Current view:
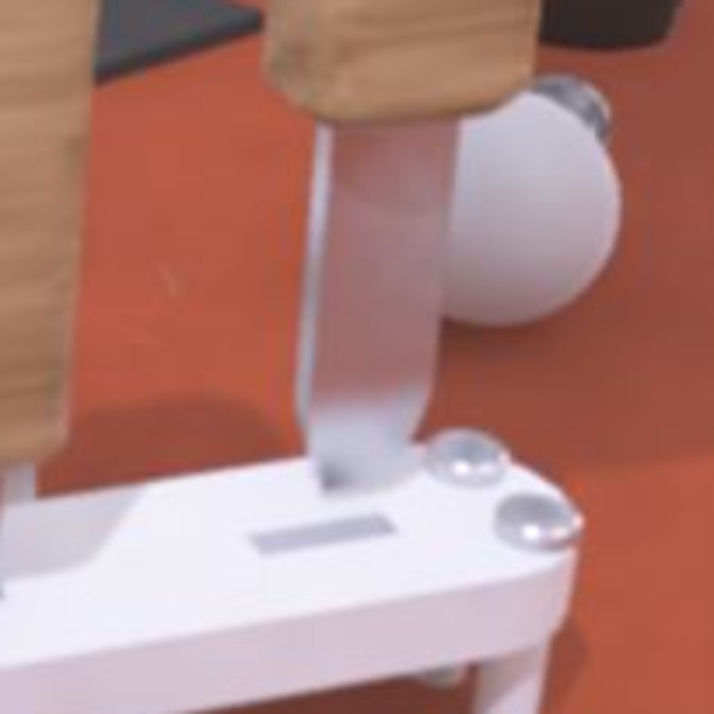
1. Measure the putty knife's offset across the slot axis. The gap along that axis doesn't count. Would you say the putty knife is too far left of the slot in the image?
No
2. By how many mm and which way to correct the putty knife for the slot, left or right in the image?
2 mm left
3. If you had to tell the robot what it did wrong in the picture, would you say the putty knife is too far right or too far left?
I'd say it's too far right.
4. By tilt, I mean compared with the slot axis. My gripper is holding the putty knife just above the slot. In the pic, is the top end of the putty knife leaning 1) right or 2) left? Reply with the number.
2
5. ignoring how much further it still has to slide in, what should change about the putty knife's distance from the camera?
make it closer
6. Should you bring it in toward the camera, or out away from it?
In toward the camera
